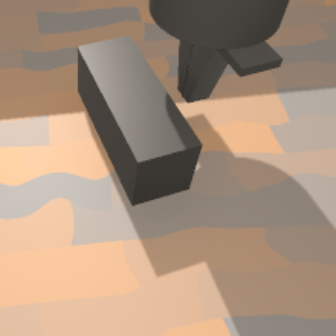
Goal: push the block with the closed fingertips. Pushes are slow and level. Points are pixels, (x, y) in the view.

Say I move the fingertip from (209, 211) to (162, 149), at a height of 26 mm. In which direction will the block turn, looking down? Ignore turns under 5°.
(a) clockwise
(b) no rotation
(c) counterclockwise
b
